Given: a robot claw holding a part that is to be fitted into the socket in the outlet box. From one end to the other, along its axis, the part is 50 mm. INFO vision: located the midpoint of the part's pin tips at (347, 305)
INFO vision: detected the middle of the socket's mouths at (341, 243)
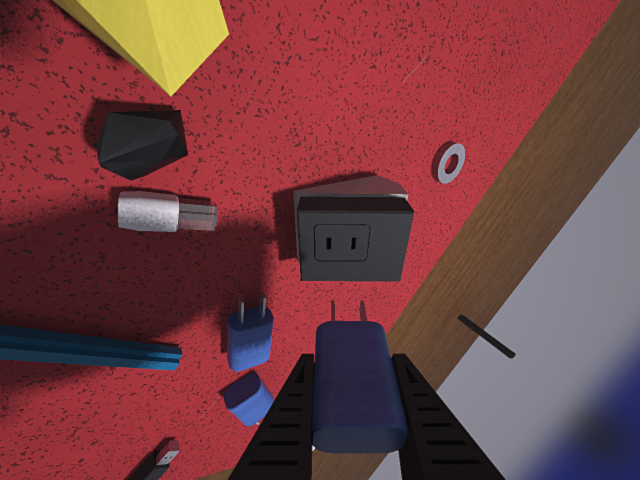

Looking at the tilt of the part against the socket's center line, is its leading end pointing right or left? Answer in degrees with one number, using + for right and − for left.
0
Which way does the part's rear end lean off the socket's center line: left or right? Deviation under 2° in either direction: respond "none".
none
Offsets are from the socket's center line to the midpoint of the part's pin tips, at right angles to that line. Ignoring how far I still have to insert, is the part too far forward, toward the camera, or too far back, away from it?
It's too far back.
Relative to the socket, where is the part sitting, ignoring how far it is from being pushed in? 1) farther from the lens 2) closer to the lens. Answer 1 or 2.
1
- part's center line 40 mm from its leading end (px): (355, 402)
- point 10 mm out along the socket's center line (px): (342, 254)
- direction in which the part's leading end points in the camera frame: [0.00, -0.51, 0.86]
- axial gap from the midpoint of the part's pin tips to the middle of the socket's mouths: 29 mm
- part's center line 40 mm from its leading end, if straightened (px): (356, 402)
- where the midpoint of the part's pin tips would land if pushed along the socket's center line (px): (343, 265)
